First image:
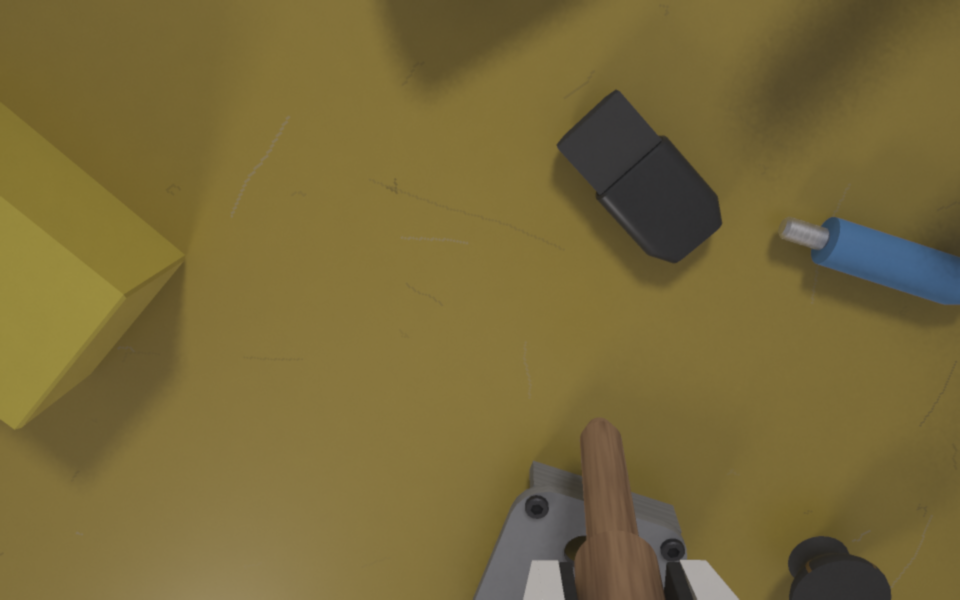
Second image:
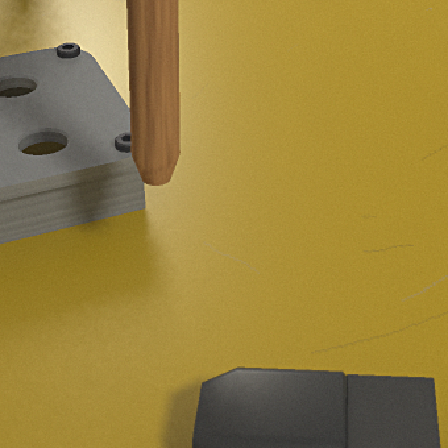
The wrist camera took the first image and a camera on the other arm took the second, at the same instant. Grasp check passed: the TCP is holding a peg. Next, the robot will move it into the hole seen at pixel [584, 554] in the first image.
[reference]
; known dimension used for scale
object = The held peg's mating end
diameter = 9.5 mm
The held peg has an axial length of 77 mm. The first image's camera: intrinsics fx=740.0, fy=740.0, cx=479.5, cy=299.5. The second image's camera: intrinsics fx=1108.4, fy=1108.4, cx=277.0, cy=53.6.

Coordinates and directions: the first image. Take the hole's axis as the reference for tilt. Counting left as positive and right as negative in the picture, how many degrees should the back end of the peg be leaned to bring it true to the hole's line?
-2°
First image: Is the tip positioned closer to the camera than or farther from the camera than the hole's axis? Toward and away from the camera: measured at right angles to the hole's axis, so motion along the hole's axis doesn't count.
Closer
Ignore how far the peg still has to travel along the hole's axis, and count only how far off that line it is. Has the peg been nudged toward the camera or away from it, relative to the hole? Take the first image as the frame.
Toward it
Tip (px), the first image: (599, 428)
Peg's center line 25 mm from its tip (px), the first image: (606, 488)
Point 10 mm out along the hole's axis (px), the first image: (588, 579)
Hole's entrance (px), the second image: (42, 141)
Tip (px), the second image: (156, 178)
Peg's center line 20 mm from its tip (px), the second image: (154, 88)
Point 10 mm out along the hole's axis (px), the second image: (38, 103)
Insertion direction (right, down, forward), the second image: [0.00, 0.90, 0.44]
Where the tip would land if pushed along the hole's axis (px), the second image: (159, 222)
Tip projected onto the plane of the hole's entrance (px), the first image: (594, 407)
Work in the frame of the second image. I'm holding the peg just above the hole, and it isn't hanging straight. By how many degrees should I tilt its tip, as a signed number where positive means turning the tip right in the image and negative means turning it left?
2°
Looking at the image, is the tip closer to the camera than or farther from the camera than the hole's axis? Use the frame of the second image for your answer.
Closer
